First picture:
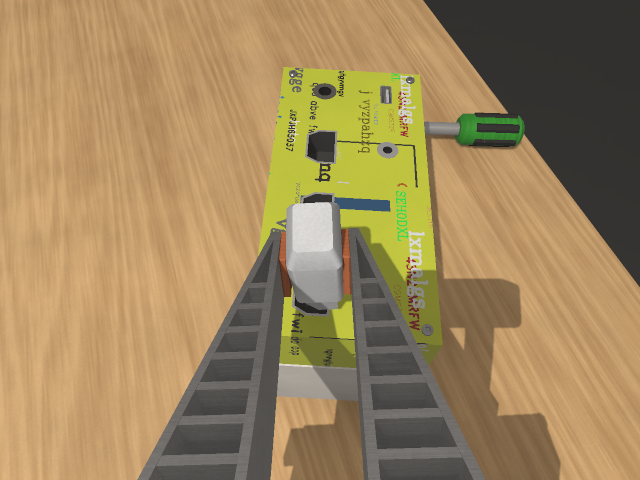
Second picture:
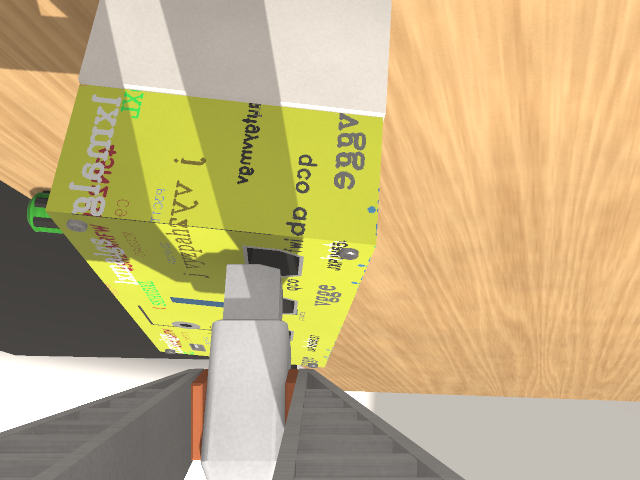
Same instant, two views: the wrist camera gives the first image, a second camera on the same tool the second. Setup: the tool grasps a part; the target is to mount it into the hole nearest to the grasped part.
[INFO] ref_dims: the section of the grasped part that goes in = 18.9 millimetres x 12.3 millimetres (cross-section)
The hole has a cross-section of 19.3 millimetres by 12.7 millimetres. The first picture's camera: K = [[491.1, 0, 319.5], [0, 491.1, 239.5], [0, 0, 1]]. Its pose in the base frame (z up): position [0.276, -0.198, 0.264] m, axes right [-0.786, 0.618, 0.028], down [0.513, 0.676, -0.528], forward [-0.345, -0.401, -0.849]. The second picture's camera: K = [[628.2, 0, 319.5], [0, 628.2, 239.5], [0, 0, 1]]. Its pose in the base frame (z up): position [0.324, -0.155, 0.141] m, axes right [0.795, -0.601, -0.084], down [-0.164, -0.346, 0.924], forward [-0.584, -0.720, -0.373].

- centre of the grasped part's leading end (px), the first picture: [321, 286]
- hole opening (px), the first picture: [311, 290]
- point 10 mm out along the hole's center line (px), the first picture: [312, 279]
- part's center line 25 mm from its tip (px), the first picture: [317, 260]
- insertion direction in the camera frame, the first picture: [-0.03, 0.53, 0.85]
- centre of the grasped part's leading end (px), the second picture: [256, 280]
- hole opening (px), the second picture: [273, 263]
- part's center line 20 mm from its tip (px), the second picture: [252, 358]
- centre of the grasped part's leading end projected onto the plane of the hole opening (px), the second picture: [259, 261]
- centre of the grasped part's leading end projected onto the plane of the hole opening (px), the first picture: [320, 291]

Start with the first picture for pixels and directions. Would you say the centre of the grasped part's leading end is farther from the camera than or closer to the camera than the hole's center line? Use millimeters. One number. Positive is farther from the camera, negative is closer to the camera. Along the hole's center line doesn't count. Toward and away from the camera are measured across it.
0

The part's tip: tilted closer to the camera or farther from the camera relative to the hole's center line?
farther

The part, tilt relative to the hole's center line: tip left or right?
right

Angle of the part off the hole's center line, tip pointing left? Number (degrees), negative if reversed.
-4

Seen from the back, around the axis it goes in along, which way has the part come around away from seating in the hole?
Counterclockwise

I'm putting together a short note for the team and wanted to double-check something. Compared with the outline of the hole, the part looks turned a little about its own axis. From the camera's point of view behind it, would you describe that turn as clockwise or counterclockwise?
Counterclockwise

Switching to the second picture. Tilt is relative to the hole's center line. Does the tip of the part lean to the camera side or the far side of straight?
It leans to the far side, by 7°.

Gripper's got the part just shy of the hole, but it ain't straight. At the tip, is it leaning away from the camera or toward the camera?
Away
